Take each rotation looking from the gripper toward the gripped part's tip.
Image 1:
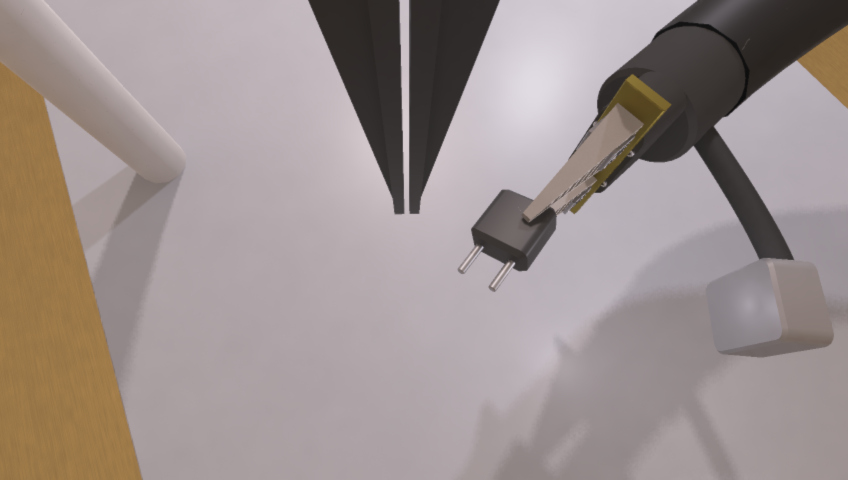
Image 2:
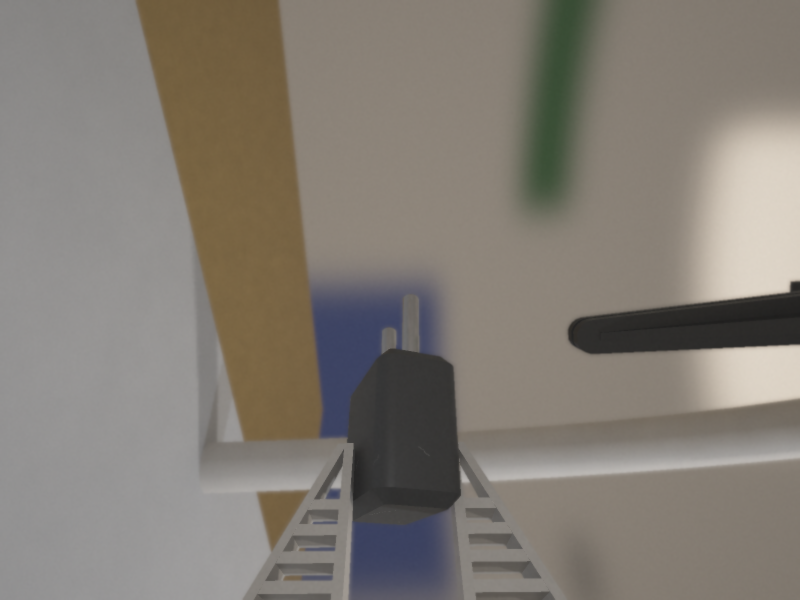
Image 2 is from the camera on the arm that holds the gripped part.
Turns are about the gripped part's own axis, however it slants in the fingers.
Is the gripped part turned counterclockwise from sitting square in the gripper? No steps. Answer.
no
